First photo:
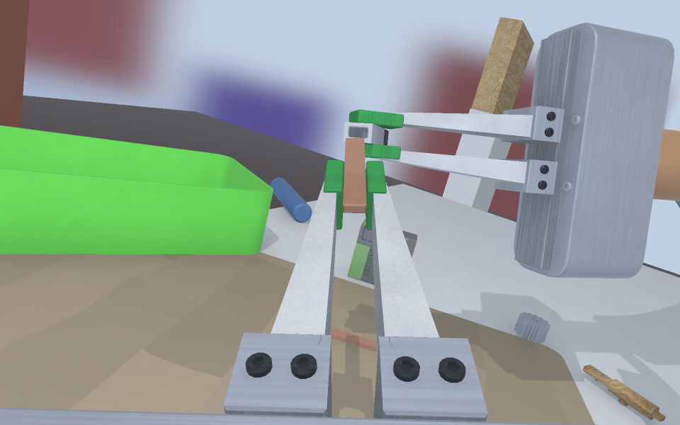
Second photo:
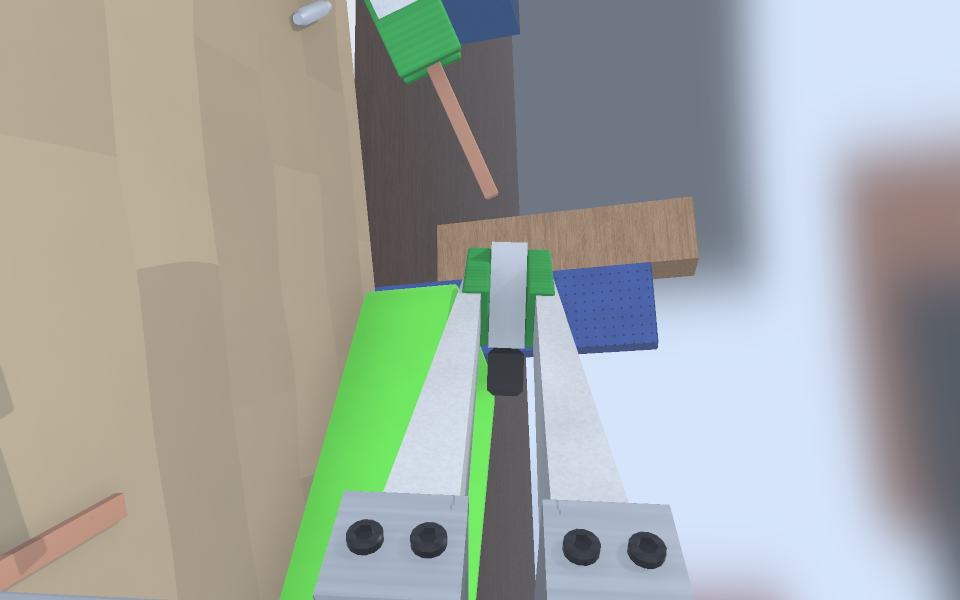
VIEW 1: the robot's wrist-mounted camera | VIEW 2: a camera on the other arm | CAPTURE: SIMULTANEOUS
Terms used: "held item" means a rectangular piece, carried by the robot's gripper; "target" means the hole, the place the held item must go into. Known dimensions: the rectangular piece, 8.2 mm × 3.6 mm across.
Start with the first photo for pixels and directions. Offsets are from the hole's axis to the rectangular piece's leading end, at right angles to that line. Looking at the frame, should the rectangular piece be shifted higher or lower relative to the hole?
Higher
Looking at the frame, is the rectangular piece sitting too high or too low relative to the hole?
Too low
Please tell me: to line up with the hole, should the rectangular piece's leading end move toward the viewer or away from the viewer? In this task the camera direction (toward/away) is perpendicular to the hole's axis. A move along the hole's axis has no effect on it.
Away
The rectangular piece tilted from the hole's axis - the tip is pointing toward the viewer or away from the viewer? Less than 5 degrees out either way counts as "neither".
Away
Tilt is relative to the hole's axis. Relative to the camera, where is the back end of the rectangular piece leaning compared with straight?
Toward the camera
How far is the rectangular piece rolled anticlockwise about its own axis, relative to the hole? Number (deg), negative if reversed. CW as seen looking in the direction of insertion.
0
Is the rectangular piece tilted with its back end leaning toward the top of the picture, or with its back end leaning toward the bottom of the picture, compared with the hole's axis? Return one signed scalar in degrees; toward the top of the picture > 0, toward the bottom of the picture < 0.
-22
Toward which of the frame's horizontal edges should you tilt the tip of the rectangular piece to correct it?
Toward the bottom edge
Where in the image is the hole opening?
[357, 132]
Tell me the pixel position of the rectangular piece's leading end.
[354, 141]
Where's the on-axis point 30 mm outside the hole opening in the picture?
[338, 125]
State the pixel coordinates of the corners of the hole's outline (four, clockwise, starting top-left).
[348, 126], [368, 127], [367, 138], [347, 137]
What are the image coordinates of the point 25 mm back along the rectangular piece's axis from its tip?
[354, 166]
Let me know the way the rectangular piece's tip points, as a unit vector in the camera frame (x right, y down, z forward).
[0.03, -0.53, 0.85]
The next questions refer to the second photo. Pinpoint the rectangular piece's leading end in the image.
[492, 196]
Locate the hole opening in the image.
[509, 245]
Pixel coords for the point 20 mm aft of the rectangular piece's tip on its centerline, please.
[459, 123]
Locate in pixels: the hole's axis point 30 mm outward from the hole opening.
[513, 132]
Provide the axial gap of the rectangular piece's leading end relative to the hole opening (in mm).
12.3 mm
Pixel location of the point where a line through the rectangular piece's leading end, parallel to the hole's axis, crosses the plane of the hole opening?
[490, 243]
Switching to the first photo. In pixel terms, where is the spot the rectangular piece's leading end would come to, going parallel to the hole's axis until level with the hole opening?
[362, 143]
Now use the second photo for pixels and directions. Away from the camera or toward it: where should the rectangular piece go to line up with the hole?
Away from it
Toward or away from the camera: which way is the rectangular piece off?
Toward the camera
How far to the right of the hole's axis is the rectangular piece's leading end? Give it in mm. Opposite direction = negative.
-4.9
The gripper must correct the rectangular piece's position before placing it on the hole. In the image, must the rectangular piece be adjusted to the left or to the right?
To the right
